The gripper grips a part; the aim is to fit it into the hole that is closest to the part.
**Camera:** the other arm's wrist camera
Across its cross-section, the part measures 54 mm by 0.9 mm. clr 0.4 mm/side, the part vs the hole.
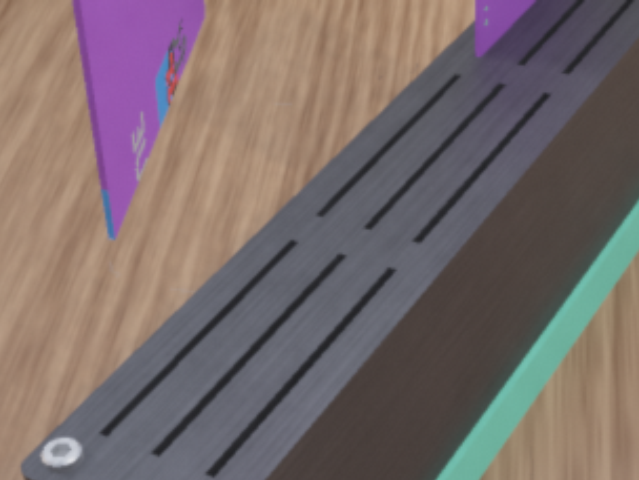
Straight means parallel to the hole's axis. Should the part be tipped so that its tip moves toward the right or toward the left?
Its tip should move toward the right.

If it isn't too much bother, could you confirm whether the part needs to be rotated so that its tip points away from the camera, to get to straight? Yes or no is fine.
No

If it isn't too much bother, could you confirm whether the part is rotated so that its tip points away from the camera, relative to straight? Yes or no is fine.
Yes

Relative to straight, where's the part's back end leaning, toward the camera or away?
It's leaning toward the camera.

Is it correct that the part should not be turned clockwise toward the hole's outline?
No
